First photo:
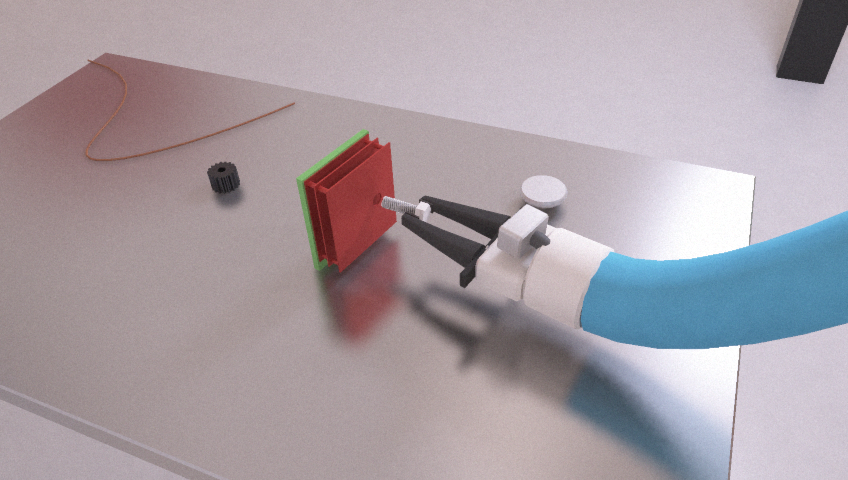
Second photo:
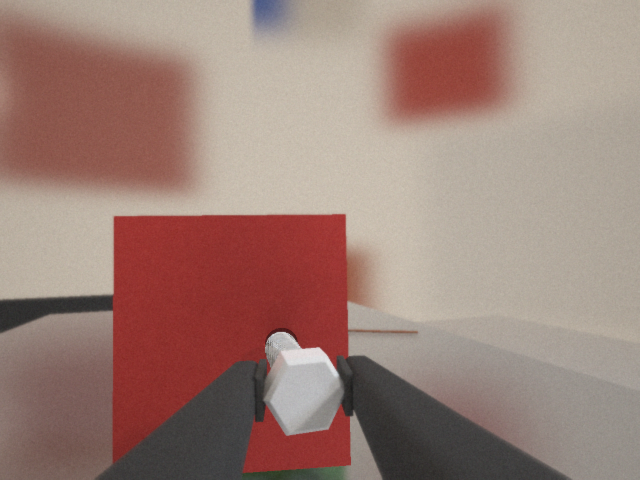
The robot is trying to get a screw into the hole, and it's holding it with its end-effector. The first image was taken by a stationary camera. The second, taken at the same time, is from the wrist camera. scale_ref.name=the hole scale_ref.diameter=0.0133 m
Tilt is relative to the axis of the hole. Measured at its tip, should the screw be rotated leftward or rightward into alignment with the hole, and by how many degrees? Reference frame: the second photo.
Rightward, 10°
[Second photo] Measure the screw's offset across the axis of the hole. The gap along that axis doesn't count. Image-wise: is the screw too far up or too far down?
Too far up
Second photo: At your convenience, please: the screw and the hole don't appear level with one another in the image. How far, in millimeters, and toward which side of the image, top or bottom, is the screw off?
Toward the top, 1.2 mm
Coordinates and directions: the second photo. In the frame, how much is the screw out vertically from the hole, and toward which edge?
1.2 mm, toward the top edge
